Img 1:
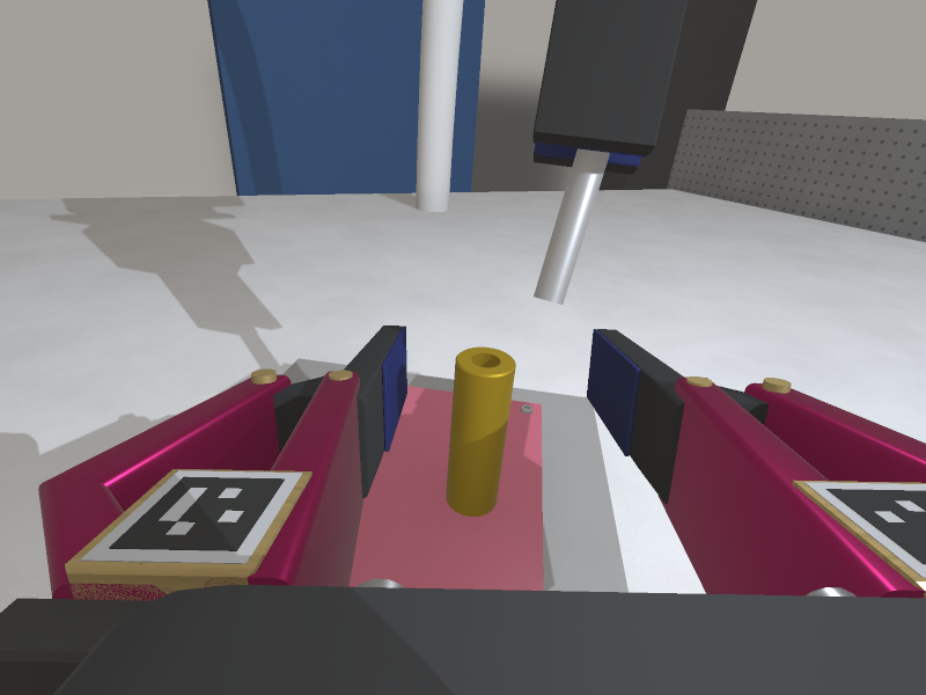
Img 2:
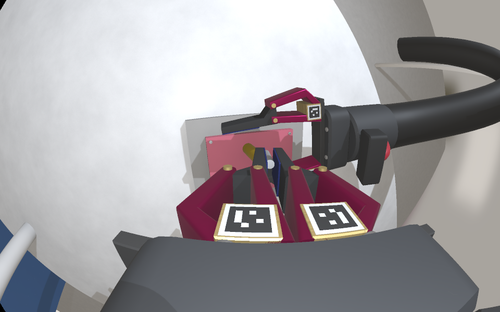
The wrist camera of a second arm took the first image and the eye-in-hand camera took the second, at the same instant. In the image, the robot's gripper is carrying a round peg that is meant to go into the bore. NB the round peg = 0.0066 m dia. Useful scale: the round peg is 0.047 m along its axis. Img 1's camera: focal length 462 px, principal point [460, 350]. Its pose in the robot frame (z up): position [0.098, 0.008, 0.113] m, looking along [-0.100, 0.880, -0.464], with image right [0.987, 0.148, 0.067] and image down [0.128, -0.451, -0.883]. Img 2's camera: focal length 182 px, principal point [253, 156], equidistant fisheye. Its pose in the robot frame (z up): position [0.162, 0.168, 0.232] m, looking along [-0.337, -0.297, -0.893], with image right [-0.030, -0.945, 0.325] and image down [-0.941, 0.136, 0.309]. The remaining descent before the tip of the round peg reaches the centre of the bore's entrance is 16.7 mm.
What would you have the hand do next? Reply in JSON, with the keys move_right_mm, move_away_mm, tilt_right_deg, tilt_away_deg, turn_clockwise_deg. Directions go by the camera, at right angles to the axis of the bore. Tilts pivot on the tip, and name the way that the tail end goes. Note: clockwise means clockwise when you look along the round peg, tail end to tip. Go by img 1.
{"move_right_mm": -12.1, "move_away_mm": -0.1, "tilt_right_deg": -9, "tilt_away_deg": -19, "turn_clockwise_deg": 0}
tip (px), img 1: [548, 300]
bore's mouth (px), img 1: [485, 360]
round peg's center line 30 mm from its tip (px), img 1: [590, 160]
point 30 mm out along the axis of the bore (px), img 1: [499, 233]
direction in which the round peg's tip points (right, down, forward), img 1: [-0.26, 0.95, 0.16]
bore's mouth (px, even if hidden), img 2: [260, 159]
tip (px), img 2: [266, 153]
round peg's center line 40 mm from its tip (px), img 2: [269, 162]
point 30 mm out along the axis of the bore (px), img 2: [271, 170]
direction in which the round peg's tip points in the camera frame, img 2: [0.01, -0.19, 0.98]
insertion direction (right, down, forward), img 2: [-0.33, -0.31, 0.89]
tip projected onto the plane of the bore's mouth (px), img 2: [260, 148]
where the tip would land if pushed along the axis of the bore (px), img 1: [537, 367]
